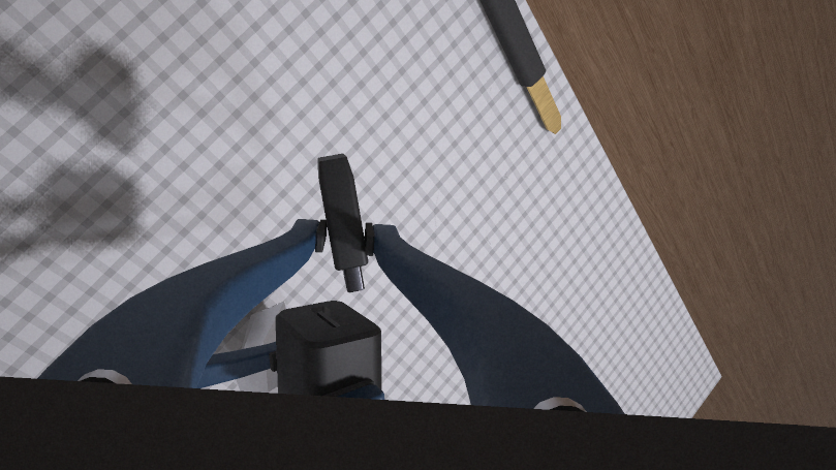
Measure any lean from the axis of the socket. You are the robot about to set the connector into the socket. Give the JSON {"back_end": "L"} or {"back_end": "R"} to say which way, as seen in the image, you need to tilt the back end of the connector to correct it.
{"back_end": "R"}

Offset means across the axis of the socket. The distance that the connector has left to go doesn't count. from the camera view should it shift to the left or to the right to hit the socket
to the left
